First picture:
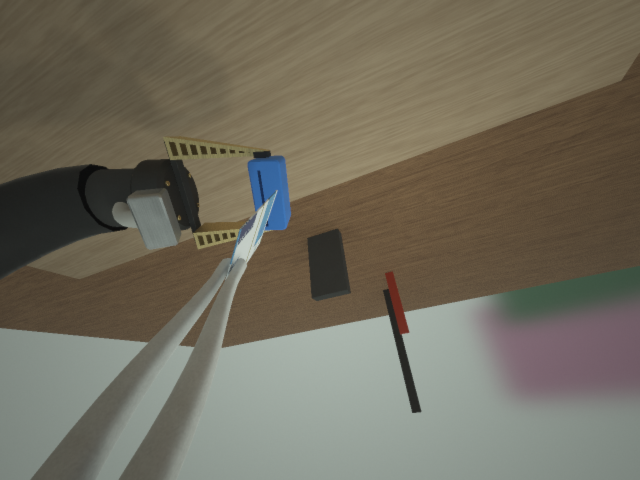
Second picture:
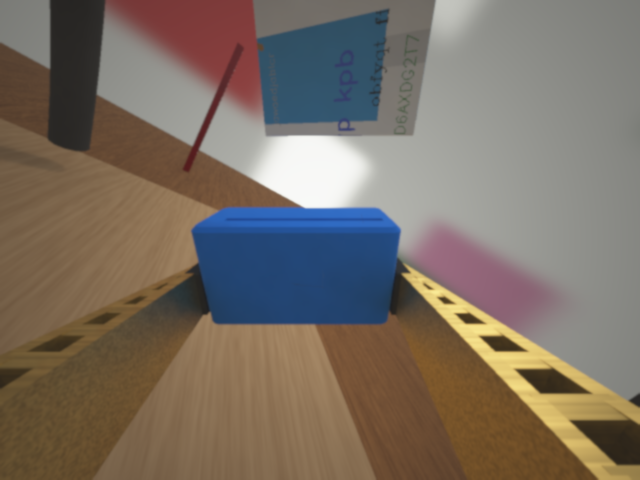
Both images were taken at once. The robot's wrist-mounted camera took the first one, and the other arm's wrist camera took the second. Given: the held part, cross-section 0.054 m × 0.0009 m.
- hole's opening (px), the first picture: (263, 200)
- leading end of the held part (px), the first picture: (267, 217)
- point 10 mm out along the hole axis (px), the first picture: (260, 202)
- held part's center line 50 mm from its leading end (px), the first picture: (249, 242)
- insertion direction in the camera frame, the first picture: [-0.03, -0.44, 0.90]
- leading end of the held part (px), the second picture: (329, 135)
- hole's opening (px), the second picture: (304, 219)
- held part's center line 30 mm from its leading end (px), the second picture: (331, 19)
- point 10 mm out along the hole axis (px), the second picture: (303, 190)
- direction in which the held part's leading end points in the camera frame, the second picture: [0.00, 0.91, 0.42]
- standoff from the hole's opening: 27.3 mm
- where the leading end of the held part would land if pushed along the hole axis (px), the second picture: (328, 213)
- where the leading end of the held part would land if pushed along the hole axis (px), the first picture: (273, 208)
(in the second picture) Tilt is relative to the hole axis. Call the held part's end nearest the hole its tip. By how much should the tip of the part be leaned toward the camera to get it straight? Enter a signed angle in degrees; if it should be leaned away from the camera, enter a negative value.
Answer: 2.7°
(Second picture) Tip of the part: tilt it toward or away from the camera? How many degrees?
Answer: Toward, 2.7°
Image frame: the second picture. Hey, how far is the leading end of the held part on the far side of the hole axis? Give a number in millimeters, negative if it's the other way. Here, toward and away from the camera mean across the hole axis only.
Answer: 8.7
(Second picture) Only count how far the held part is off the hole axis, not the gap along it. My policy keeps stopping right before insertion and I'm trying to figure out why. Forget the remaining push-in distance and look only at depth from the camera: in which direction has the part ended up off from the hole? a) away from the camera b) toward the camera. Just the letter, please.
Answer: a
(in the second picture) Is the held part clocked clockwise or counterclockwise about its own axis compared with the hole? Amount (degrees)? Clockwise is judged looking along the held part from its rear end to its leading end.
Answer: clockwise, 25.1 deg
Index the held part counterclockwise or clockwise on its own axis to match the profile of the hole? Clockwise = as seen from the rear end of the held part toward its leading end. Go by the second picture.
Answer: counterclockwise
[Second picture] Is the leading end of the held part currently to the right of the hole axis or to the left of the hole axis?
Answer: right
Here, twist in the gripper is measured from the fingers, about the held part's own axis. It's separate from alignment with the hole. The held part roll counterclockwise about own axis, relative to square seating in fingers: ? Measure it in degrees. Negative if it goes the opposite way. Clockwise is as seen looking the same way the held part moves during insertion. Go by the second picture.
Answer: -23.5
